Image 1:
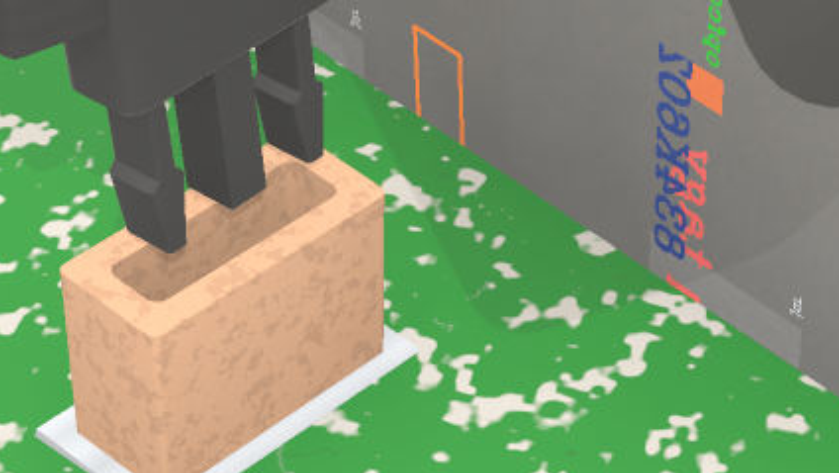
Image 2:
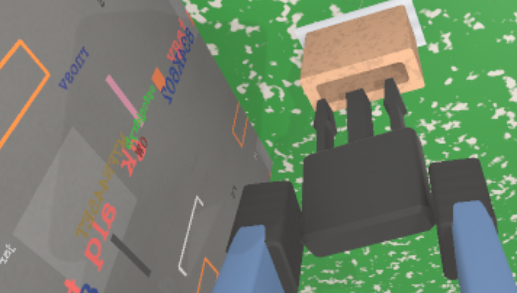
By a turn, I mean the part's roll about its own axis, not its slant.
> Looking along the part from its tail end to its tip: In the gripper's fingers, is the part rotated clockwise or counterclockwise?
counterclockwise
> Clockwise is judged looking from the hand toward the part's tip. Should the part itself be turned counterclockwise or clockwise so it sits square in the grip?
clockwise
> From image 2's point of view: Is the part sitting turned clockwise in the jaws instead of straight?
no
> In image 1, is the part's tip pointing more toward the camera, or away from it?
away
